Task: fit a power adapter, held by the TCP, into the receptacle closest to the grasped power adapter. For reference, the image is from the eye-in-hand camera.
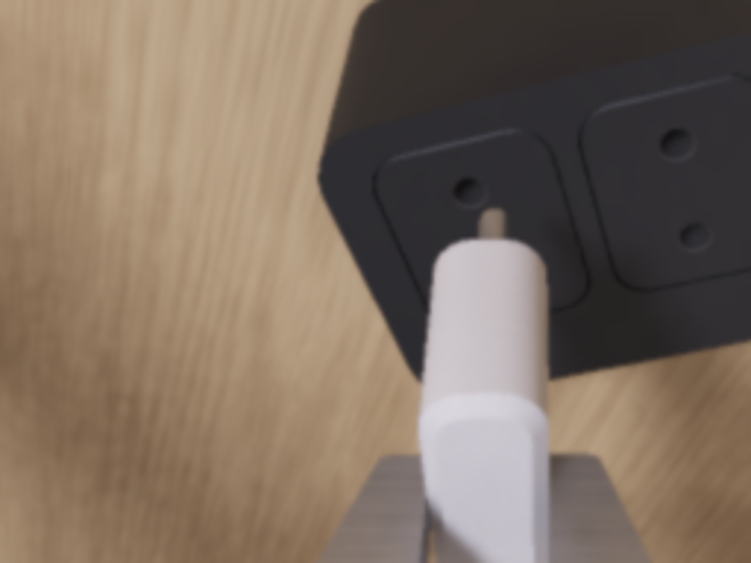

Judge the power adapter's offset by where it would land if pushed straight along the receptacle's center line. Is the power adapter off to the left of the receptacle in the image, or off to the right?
It's off to the right.
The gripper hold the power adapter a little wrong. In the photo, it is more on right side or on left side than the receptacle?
Right side
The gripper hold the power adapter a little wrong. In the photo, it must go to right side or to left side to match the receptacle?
Left side
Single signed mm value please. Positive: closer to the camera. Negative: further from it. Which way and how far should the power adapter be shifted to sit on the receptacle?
-11.1
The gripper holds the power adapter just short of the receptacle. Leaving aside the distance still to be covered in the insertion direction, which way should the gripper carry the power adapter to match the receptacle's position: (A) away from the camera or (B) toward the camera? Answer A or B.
A
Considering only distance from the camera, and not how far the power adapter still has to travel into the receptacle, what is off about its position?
It is too close to the camera
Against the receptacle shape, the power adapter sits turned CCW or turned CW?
CW
